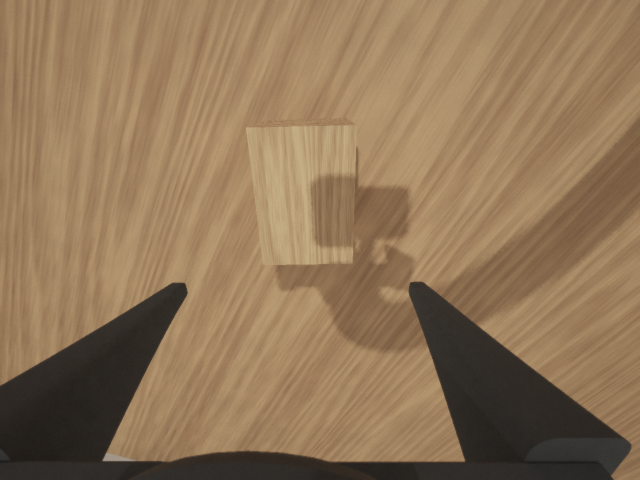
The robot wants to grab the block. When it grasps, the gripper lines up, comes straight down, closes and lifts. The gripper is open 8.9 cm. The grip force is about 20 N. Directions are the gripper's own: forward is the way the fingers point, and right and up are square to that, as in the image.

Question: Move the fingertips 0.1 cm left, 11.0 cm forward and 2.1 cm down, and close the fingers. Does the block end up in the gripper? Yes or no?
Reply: Yes

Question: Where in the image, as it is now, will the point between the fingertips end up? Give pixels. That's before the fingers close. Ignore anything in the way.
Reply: [308, 228]

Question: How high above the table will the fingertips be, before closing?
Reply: 4.3 cm
